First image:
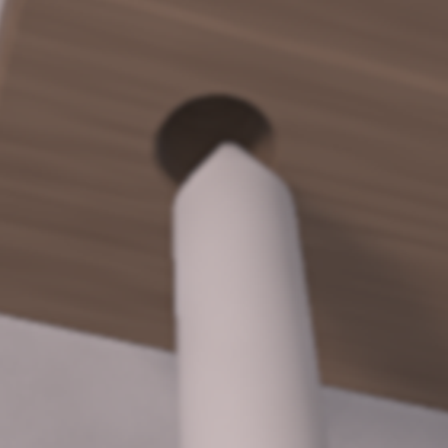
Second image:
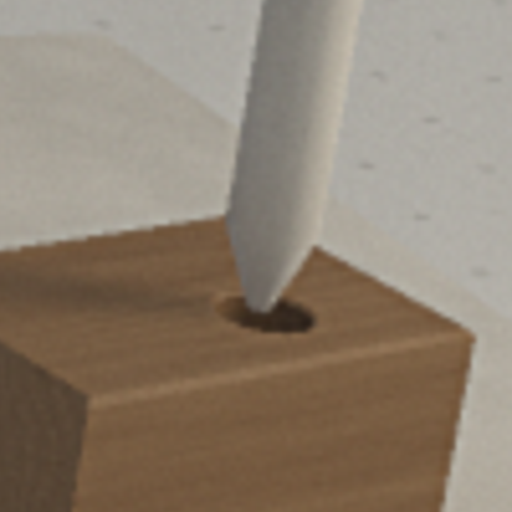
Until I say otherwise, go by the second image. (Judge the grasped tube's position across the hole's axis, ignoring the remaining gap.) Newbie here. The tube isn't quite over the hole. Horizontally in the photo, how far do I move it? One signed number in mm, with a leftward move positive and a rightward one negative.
-1.1 mm
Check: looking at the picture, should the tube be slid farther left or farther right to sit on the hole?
Farther right
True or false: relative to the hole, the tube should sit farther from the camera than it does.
True
